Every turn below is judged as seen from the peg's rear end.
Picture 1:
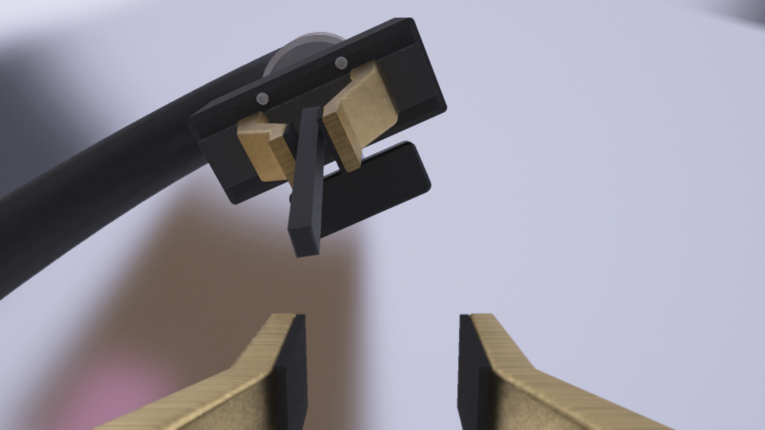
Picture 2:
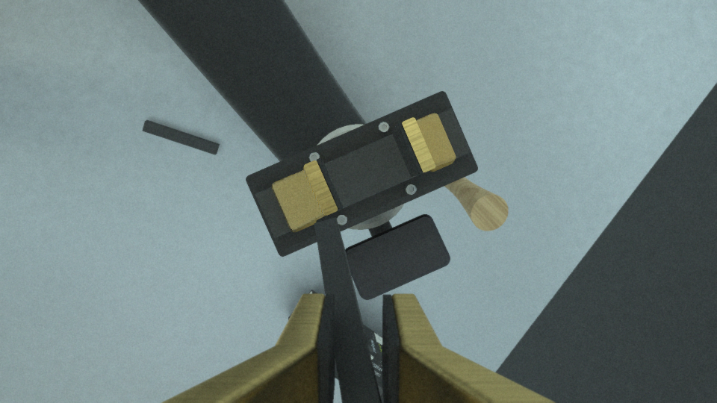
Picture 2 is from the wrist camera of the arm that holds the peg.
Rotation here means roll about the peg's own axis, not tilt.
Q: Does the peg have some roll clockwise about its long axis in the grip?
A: No
